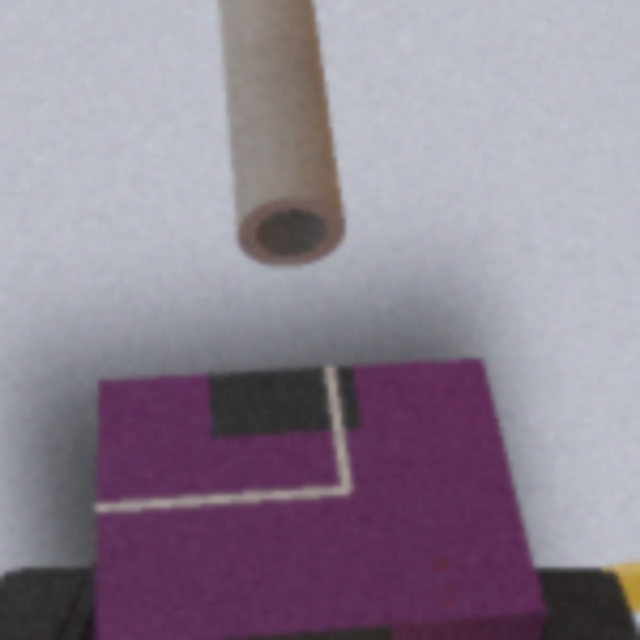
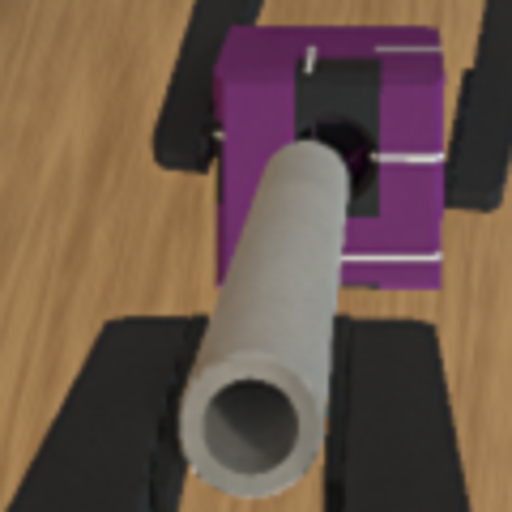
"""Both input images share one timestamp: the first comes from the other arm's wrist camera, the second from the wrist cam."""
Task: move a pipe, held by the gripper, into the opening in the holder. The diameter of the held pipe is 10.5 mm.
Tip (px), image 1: [291, 233]
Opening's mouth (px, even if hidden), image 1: [285, 454]
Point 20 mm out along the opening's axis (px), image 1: [268, 293]
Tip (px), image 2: [305, 184]
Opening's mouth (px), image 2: [331, 159]
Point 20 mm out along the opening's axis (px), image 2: [325, 214]
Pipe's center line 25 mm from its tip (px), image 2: [294, 234]
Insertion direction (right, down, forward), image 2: [0.01, -0.16, 0.99]
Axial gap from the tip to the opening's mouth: 23.0 mm
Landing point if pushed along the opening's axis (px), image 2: [313, 124]
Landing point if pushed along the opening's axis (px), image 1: [314, 413]
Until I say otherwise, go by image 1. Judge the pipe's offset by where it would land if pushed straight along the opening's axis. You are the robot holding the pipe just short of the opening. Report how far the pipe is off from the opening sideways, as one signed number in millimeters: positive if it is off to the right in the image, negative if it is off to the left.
+2.9 mm
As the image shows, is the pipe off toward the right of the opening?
Yes
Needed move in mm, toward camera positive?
-4.7 mm
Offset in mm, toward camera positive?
4.7 mm
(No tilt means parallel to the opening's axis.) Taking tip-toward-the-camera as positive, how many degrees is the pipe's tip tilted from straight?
-8 degrees
